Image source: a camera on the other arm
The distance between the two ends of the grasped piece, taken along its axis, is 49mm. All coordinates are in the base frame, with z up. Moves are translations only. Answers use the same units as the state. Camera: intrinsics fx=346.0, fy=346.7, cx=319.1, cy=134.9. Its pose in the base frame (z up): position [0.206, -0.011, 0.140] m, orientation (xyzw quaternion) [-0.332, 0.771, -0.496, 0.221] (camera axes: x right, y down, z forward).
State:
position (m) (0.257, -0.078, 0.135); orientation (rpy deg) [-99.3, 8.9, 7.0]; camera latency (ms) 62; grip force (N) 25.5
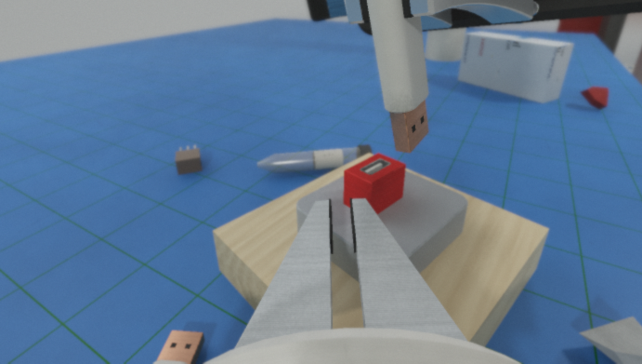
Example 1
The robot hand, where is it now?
(0.257, -0.078, 0.135)
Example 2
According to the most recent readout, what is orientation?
[-99.3, 8.9, 7.0]
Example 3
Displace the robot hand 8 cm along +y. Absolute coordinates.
(0.257, 0.002, 0.135)
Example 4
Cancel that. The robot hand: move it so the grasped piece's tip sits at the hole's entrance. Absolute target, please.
(0.285, -0.099, 0.107)
